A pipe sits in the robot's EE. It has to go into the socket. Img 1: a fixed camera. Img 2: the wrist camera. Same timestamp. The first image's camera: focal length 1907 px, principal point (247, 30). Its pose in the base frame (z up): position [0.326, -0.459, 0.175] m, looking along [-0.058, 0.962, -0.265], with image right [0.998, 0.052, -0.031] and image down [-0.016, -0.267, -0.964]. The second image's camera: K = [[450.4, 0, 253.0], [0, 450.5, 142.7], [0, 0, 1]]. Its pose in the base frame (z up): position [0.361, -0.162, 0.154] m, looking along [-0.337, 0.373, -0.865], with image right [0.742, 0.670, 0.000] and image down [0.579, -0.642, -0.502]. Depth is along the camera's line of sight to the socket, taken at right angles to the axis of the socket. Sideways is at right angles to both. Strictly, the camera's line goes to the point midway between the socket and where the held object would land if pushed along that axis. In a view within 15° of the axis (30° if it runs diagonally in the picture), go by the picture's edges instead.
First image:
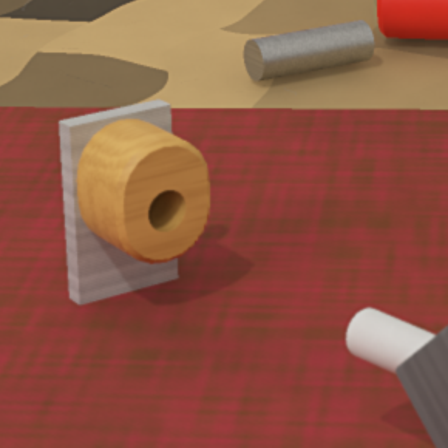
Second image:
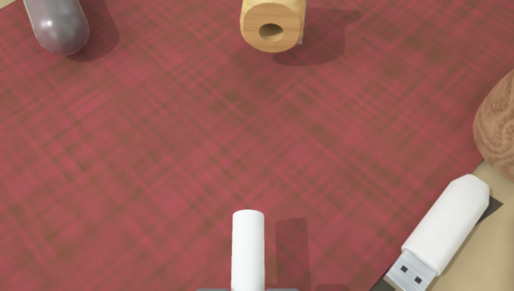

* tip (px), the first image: (364, 332)
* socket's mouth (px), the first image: (167, 210)
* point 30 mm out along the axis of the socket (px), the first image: (240, 251)
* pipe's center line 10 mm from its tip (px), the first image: (401, 348)
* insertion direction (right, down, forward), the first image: [-0.54, -0.21, 0.81]
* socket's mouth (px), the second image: (271, 32)
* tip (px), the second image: (248, 215)
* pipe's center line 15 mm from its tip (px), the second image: (248, 264)
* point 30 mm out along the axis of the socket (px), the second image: (263, 95)
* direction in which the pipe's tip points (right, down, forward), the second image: [0.00, -0.86, 0.51]
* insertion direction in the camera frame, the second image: [0.11, -0.86, 0.50]
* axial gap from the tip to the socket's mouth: 0.0741 m
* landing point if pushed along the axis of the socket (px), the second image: (270, 36)
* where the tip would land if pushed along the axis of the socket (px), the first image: (166, 219)
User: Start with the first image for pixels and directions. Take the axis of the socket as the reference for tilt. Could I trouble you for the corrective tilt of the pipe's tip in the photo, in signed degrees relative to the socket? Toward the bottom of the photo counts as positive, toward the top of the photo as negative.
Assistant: -4°
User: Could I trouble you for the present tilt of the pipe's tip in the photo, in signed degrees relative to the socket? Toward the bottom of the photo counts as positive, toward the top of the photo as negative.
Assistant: +4°
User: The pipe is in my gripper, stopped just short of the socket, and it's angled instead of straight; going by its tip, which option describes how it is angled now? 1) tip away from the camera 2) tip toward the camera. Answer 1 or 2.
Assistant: 2
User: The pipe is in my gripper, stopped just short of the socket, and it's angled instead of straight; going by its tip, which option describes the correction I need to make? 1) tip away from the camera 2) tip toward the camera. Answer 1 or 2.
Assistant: 1
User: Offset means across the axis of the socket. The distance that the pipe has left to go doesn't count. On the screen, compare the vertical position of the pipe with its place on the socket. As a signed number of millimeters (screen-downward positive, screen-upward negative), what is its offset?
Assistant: +1.8 mm
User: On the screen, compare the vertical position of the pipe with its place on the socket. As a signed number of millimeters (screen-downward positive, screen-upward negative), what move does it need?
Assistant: -1.8 mm
